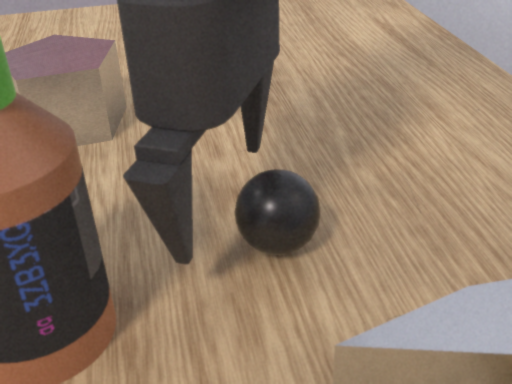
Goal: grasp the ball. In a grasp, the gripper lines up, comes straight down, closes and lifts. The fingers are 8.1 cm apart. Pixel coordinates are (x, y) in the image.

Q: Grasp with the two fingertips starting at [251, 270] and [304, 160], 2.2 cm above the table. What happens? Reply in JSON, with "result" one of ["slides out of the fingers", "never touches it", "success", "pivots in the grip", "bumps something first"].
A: {"result": "success"}
